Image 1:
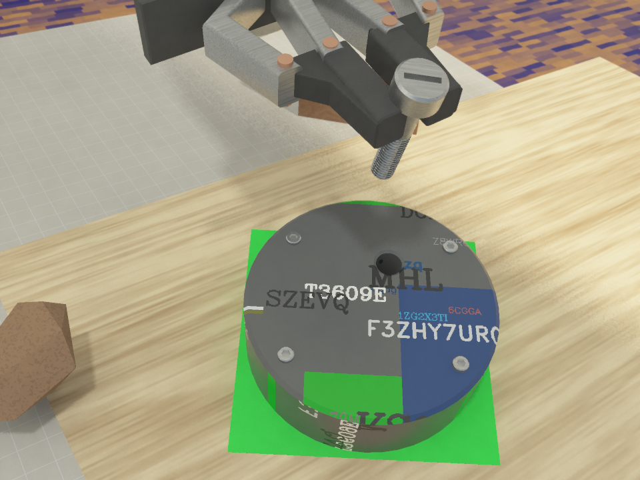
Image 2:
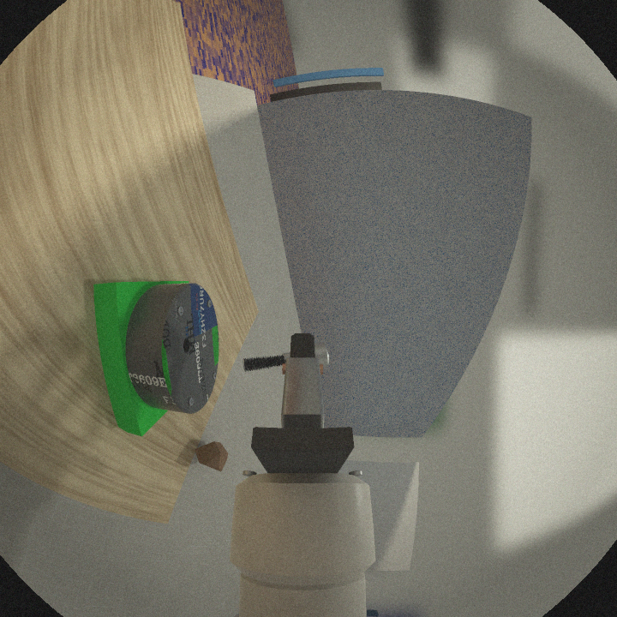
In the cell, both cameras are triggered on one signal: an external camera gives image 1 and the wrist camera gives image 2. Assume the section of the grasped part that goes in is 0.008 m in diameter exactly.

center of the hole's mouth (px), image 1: [389, 262]
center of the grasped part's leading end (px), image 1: [382, 169]
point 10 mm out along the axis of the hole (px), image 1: [393, 247]
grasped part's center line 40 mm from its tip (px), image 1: [416, 93]
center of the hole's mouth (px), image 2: [187, 345]
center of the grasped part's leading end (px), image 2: [244, 365]
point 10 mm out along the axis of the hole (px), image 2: [201, 346]
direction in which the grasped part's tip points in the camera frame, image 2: [-0.98, 0.12, -0.13]
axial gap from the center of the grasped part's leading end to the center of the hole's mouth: 39.4 mm
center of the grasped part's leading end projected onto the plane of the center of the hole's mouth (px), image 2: [181, 361]
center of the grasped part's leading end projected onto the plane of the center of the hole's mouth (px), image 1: [368, 239]

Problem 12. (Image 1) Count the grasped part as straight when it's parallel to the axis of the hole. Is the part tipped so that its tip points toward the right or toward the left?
Its tip points toward the left.

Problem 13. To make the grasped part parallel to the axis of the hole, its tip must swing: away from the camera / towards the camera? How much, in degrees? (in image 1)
towards, 7°

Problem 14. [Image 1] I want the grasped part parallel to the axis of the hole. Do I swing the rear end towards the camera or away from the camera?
away

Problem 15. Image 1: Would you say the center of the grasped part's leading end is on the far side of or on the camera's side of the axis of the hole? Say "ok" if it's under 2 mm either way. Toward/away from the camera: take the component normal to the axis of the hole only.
far side

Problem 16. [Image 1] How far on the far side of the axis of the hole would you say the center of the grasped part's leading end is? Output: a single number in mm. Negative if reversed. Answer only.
+8.3

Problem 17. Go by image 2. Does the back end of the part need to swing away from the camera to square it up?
No

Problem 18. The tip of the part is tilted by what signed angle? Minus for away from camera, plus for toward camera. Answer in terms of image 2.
+6°
